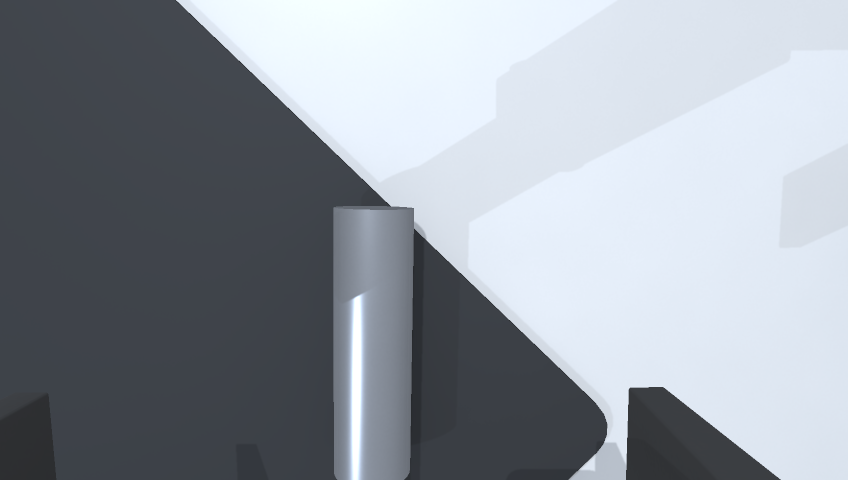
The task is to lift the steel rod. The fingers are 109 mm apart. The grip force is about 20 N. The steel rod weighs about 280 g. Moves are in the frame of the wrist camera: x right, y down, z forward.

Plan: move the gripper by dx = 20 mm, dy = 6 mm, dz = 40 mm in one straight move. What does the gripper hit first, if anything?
Nothing

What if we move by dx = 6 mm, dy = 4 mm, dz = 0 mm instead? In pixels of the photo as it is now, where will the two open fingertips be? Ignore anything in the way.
(82, 467) and (656, 463)

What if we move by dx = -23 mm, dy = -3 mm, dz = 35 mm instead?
(59, 382) and (483, 378)

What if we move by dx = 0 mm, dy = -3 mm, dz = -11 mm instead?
(8, 455) and (651, 451)

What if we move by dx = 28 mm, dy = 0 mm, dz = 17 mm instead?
(234, 416) and (724, 412)

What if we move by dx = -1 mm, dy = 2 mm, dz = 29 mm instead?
(133, 409) and (576, 405)
